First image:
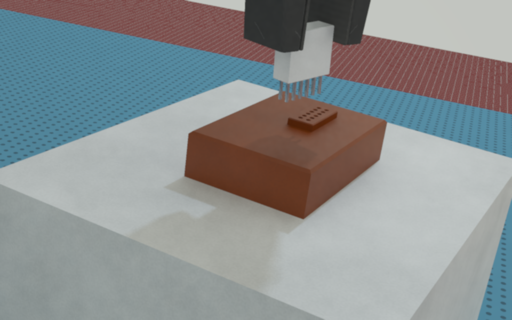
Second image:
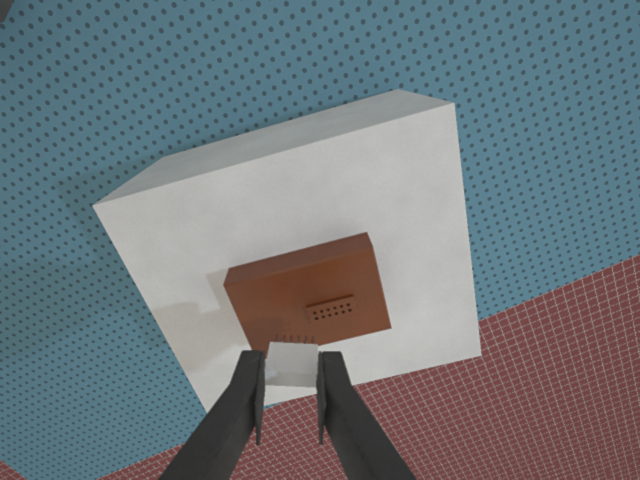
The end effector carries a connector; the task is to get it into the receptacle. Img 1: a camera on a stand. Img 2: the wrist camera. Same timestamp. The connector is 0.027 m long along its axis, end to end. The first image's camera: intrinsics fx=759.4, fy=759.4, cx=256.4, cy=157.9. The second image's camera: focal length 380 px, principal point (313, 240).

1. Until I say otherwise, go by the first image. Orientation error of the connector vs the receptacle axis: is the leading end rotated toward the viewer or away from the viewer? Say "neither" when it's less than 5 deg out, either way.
neither

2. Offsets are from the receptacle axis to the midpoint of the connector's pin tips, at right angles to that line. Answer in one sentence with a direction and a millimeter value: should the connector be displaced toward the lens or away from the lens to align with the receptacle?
It should be displaced 19 mm away from the lens.

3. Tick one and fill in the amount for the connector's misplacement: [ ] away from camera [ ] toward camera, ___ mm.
Toward camera, 19 mm

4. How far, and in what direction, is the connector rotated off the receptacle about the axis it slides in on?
18 degrees clockwise

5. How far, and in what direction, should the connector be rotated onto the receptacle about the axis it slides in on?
18 degrees counterclockwise

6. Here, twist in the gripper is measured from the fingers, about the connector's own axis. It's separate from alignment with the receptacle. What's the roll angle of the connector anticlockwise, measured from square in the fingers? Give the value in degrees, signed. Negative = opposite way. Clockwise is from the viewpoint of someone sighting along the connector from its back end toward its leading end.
0

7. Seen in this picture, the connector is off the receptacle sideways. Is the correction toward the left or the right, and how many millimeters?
Toward the right, 7 mm

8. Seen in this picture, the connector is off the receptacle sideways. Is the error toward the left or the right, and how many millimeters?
Toward the left, 7 mm

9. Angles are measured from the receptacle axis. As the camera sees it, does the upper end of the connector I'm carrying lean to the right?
No
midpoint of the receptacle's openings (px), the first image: (313, 113)
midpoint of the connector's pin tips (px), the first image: (299, 96)
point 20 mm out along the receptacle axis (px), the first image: (321, 66)
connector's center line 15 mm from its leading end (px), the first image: (303, 57)
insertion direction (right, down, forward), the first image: [-0.13, 0.92, 0.38]
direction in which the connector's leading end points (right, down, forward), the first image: [-0.06, 0.91, 0.40]
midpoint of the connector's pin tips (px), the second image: (295, 339)
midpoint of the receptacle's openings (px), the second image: (332, 311)
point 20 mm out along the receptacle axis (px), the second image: (335, 337)
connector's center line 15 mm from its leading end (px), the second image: (292, 360)
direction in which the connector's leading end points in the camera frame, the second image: [0.02, -0.39, 0.92]
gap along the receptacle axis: 12 mm
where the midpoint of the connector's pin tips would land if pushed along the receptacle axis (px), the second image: (295, 323)
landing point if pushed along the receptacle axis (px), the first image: (295, 126)
